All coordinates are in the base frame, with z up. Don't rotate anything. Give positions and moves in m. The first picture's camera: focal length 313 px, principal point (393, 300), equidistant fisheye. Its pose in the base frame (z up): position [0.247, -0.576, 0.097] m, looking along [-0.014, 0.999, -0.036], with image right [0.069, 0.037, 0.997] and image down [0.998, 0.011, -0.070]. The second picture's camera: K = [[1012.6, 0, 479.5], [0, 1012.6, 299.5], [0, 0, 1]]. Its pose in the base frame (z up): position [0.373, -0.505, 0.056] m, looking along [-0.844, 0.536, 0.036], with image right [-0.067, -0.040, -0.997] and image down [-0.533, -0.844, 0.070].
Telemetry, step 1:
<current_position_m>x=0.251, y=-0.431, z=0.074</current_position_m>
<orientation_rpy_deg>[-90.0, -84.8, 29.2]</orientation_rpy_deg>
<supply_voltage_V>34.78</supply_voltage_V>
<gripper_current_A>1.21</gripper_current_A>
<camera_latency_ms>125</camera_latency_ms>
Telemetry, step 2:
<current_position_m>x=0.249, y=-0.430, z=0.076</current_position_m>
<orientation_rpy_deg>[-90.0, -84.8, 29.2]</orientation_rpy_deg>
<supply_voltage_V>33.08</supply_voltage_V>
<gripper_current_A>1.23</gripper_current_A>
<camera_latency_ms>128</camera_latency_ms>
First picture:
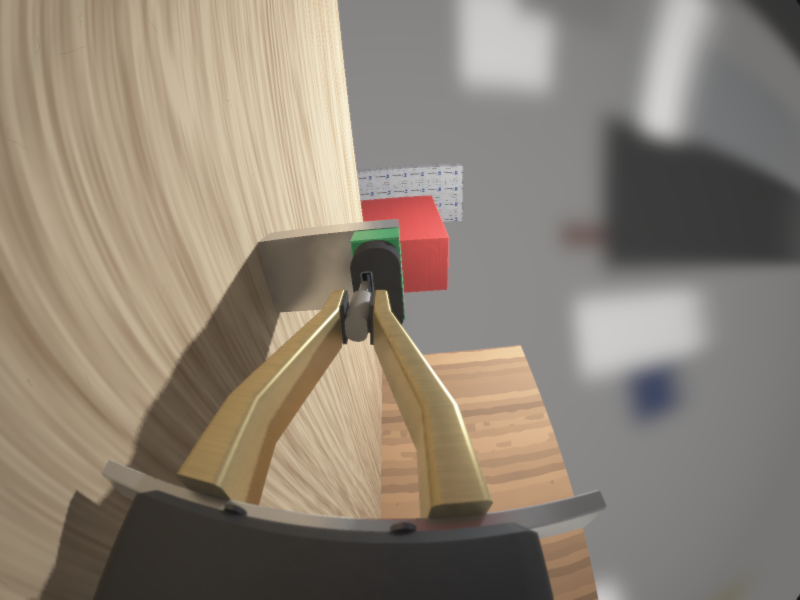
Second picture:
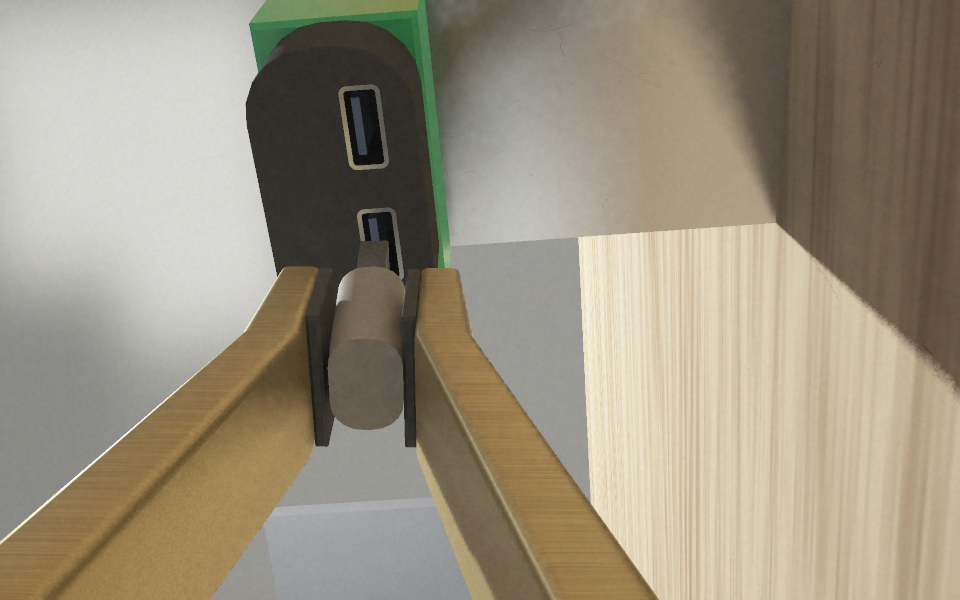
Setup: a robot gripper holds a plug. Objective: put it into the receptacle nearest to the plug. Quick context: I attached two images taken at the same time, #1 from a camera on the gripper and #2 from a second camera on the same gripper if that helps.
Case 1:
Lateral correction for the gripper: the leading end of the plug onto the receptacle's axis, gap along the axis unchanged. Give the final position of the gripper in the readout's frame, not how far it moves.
x=0.249, y=-0.430, z=0.076

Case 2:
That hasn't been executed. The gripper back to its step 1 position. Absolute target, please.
x=0.251, y=-0.431, z=0.074
